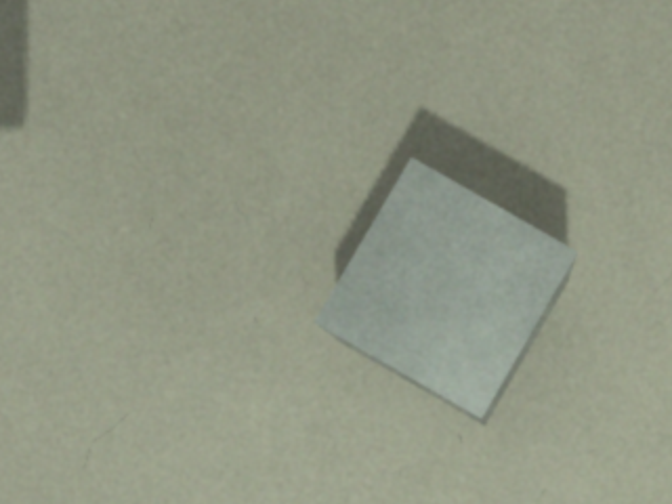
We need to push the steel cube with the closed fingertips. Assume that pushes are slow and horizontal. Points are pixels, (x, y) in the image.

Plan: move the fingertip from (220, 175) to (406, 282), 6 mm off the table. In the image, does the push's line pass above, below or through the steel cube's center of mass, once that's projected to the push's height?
Through it

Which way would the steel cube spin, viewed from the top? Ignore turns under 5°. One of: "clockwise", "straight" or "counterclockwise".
straight
